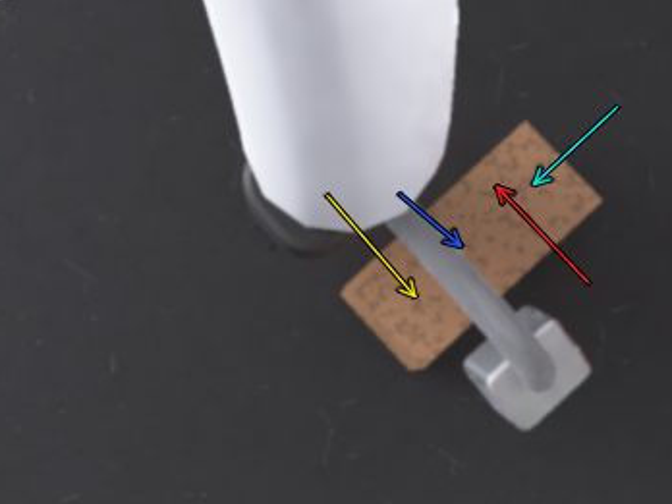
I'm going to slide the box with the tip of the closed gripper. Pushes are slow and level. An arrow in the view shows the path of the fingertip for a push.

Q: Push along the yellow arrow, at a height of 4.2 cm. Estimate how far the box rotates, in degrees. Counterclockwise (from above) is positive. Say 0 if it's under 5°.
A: 25
